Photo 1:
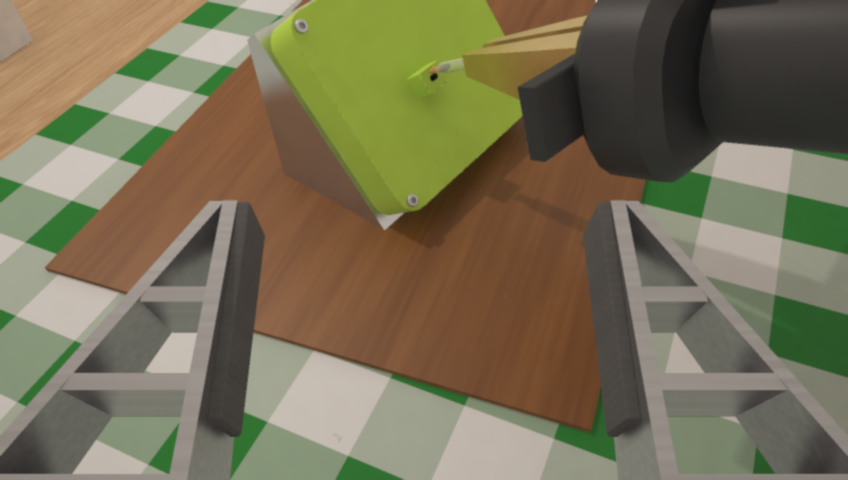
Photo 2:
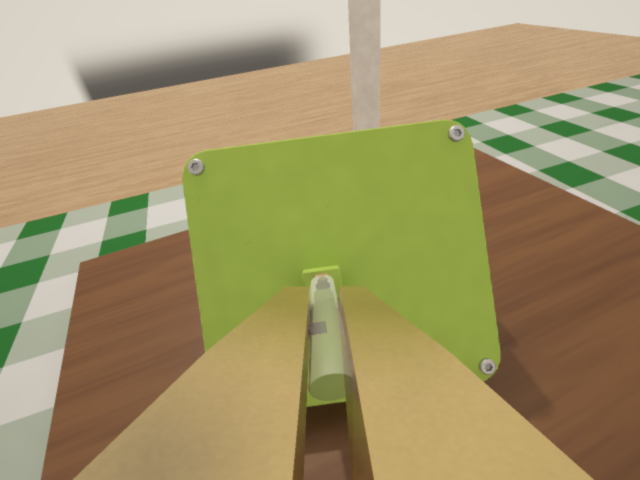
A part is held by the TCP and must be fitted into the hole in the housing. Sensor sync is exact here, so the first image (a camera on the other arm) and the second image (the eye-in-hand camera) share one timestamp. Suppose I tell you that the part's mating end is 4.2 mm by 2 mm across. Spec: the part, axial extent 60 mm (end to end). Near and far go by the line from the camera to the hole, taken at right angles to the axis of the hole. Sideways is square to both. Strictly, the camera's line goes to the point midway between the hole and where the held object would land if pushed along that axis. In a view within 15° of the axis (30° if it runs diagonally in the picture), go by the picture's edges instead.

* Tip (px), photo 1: (432,70)
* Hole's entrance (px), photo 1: (434,77)
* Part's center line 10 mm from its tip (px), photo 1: (449,66)
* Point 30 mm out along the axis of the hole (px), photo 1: (483,55)
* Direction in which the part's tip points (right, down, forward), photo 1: [-0.65, -0.06, 0.76]
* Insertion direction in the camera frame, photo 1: [-0.59, 0.07, 0.81]
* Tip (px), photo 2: (321,276)
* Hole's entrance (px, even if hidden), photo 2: (323,285)
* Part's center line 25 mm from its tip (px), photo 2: (324,303)
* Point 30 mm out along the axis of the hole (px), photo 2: (326,302)
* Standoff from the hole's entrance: 0.12 cm
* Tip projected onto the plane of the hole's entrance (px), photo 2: (321,276)
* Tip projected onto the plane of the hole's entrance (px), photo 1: (430,71)

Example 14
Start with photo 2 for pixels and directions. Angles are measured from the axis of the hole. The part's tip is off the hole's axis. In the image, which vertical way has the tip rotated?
Up

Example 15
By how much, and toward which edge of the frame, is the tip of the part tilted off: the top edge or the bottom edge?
9° toward the top edge

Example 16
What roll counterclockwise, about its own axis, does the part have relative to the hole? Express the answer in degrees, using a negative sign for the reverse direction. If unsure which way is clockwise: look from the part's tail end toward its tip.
2

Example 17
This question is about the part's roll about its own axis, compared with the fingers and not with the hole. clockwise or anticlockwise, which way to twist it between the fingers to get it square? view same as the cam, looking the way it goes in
clockwise

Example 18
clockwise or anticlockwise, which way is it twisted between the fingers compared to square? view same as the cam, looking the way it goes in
anticlockwise

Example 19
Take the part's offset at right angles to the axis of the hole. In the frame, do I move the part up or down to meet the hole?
down

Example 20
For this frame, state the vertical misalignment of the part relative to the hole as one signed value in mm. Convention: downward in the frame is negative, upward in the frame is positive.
+2.7 mm
